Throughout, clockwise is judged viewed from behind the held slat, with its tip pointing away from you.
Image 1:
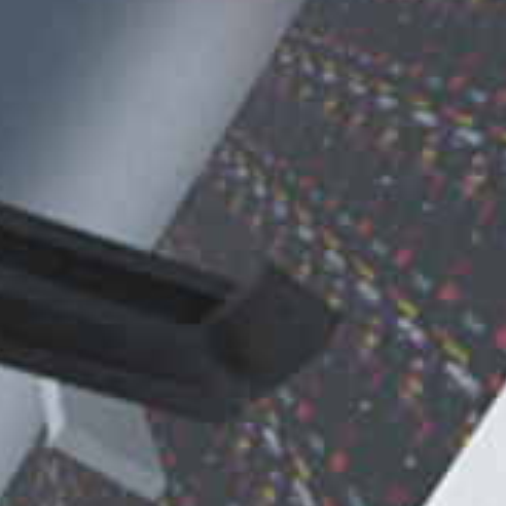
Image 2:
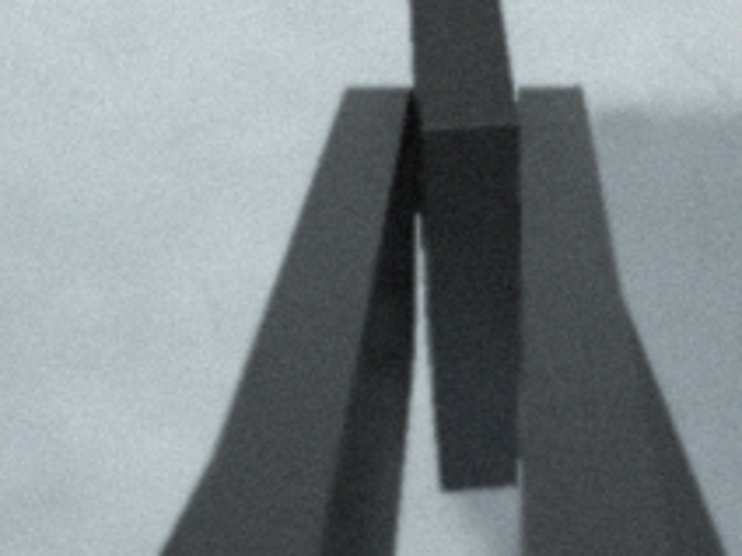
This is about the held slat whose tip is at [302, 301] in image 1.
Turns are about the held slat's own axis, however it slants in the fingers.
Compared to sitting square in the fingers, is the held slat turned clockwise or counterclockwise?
Counterclockwise
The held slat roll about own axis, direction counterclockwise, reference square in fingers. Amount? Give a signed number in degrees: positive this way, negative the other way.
5.9
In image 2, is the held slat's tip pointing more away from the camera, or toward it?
Away
